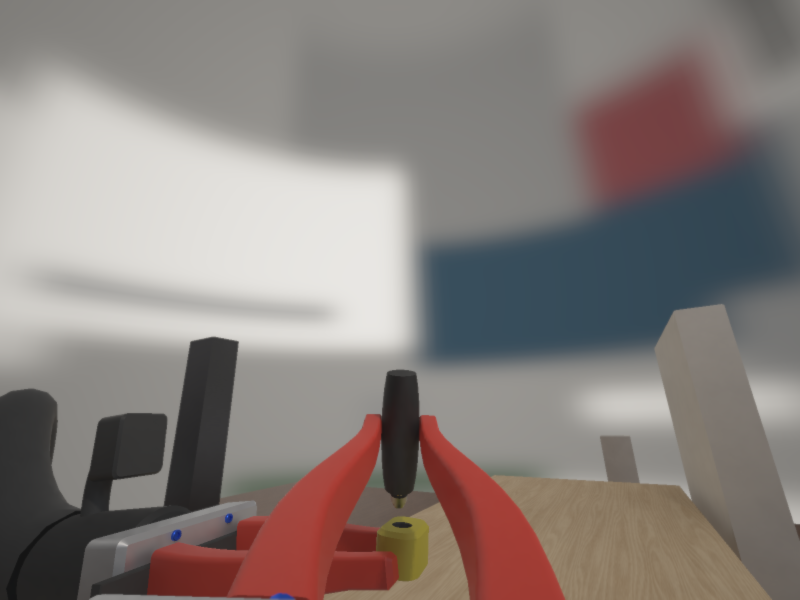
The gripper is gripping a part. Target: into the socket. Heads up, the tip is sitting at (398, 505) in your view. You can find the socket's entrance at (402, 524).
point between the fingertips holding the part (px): (400, 424)
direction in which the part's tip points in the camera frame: [-0.02, 1.00, 0.02]
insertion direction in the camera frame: [-0.05, 0.95, -0.30]
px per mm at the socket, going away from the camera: 0.7
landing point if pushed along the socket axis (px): (398, 521)
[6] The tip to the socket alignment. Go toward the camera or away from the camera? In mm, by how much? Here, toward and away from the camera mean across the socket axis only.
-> 4 mm toward
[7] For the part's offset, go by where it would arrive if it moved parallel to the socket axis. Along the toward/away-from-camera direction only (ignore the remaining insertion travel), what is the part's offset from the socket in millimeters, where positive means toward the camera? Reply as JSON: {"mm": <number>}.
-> {"mm": -4}
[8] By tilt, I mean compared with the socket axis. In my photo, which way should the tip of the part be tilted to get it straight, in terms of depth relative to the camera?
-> Toward the camera
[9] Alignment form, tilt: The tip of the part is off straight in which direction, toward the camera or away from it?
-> The tip is off straight by 19° away from the camera.
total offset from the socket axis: 5 mm
